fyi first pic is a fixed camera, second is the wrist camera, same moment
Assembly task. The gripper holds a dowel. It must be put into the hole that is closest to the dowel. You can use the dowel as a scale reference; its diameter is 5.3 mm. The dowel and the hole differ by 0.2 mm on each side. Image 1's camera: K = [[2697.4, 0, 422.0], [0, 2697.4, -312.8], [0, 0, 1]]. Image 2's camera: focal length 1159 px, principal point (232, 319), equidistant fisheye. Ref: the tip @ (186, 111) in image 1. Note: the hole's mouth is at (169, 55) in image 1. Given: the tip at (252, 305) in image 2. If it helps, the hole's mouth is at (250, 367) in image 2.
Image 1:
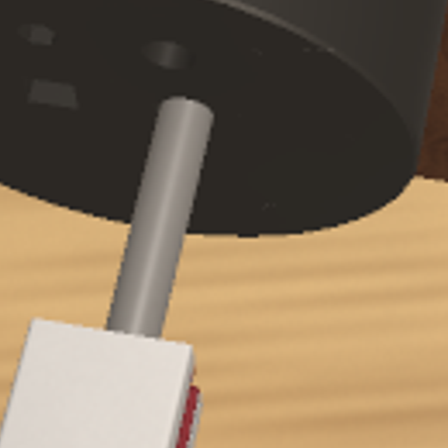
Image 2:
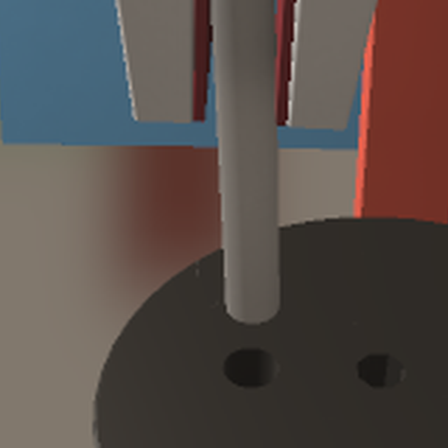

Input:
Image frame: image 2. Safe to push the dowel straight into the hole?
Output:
No. Swing the dowel's rear end 2 degrees to the right, pivoting on its tip. Shift the dowel 3 mm toward the viewer. Then push it straight in.
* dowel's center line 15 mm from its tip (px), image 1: (152, 250)
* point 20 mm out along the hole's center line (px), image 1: (123, 240)
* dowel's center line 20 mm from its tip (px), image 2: (247, 137)
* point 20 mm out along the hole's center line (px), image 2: (254, 210)
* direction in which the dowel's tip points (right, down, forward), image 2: [0.03, 0.73, 0.69]
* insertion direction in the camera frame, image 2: [0.00, 0.73, 0.69]
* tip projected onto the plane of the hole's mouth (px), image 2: (251, 346)
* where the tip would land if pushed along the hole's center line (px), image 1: (199, 60)
